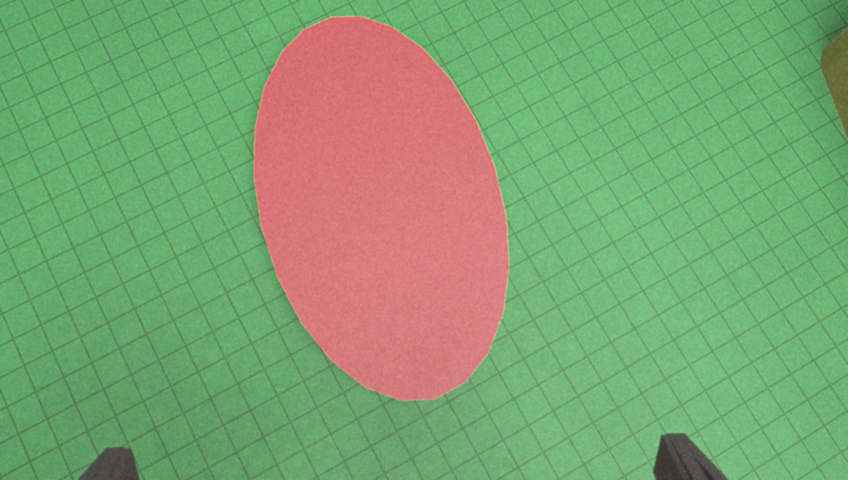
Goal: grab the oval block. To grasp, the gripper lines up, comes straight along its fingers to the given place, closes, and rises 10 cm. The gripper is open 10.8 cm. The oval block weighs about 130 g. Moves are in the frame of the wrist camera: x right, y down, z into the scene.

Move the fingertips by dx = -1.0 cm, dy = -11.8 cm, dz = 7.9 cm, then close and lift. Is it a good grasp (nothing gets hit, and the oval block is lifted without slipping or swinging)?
No.
